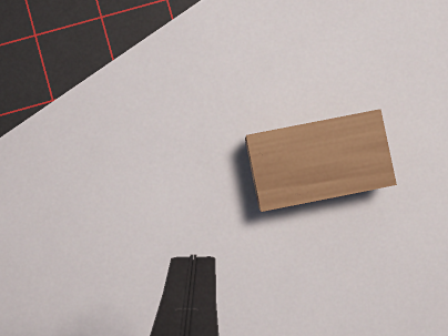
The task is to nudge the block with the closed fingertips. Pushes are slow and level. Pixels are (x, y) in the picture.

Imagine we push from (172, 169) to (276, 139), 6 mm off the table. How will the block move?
It slides, and turns clockwise by about 10° (seen from above).
